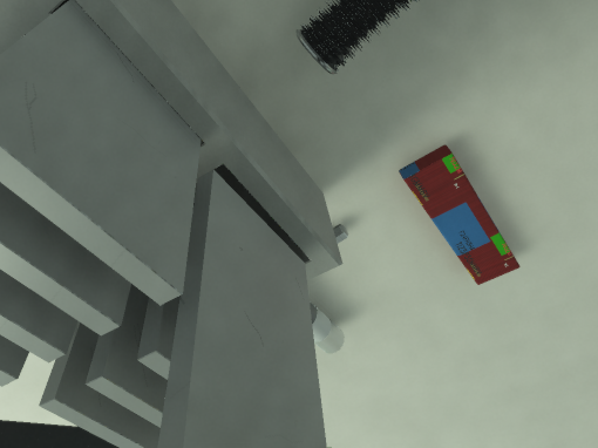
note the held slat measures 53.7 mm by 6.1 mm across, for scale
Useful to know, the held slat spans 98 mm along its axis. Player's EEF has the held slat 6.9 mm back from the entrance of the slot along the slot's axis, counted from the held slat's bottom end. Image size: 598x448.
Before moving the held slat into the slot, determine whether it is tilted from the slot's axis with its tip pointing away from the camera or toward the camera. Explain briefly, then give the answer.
Tip at [255, 223]
50 mm back along its center line: [257, 371]
If it were straight, that would be at [264, 363]
The difference has a component of 8.7 px away from the camera
At about 2.32 px/mm, that's 8.7 / 2.32 = 3.8 mm
Its tail end leans asin(3.8 / 50) = 4° that way, so its tip points toward the camera
Final answer: Toward
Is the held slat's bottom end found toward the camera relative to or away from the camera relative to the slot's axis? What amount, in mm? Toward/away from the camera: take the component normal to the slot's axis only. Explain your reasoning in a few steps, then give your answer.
Tip at [255, 223], slot at [261, 221]
Gap along the axis ≈ 6.9 mm
Pushed straight in, it lands at [254, 210]
Its miss has a component of 11.5 px toward the camera
Scale that way ≈ 2.16 px/mm
Offset = 11.5 / 2.16 = 5.3 mm
Final answer: Toward, 5.3 mm
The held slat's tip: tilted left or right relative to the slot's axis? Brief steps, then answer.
Tip at [255, 223]
50 mm back along its center line: [257, 371]
If it were straight, that would be at [264, 363]
The difference has a component of 8.2 px left
At about 4.11 px/mm, that's 8.2 / 4.11 = 2.0 mm
Its tail end leans asin(2.0 / 50) = 2° that way, so its tip points right
Final answer: Right
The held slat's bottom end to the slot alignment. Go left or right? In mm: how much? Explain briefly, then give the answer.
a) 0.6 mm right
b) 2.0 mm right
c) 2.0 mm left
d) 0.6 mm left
Tip at [255, 223], slot at [261, 221]
Gap along the axis ≈ 6.9 mm
Pushed straight in, it lands at [254, 210]
Its miss has a component of 5.7 px left
Scale that way ≈ 2.84 px/mm
Offset = 5.7 / 2.84 = 2.0 mm
Final answer: b
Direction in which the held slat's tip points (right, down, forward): [0.03, -0.63, 0.78]
